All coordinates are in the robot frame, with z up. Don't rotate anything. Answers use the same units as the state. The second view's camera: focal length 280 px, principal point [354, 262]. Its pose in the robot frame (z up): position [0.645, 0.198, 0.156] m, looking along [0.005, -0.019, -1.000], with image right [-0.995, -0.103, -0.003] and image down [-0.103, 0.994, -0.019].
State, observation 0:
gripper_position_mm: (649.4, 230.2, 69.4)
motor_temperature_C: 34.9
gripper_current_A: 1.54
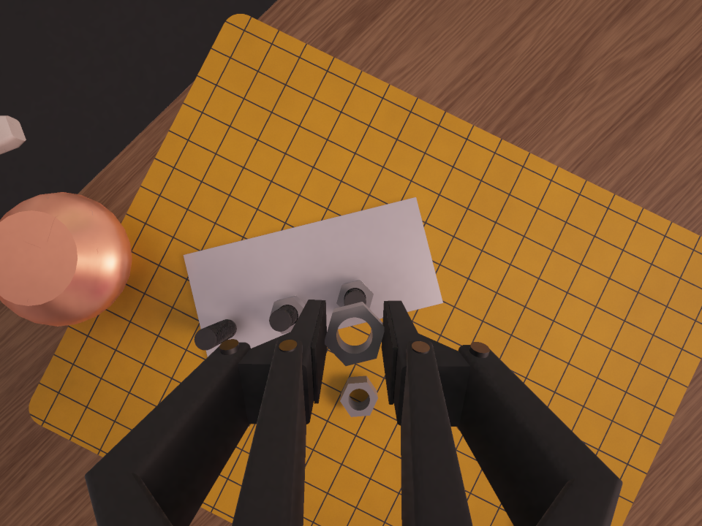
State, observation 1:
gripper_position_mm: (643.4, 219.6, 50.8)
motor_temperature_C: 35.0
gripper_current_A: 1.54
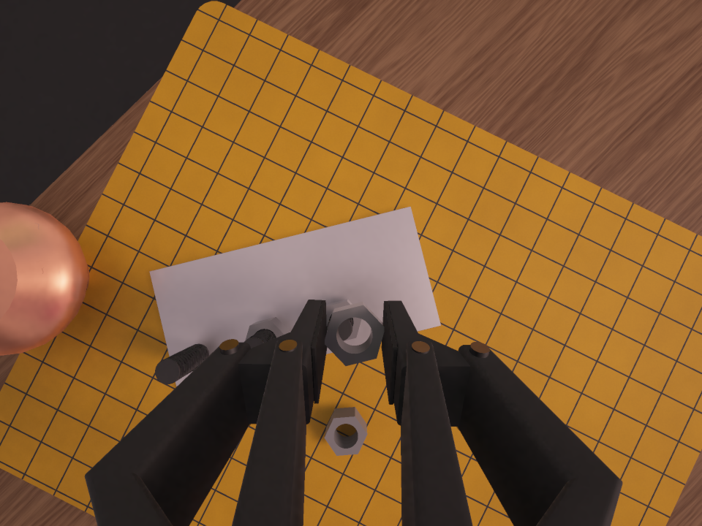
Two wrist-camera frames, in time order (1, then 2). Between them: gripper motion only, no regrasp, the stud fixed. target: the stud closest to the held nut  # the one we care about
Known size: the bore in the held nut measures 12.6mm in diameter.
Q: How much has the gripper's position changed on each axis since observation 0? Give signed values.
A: (-6.0, -10.6, -18.6)

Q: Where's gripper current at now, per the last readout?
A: 1.54 A

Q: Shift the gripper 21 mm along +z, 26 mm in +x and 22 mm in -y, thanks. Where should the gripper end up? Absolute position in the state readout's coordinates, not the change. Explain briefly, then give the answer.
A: Now at (643.4, 219.6, 50.8)
Move by (26.0, -22.0, 21.0)
x: 643.4 + 26.0 = 669.4
y: 219.6 - 22.0 = 197.6
z: 50.8 + 21.0 = 71.8
So: (669.4, 197.6, 71.8)
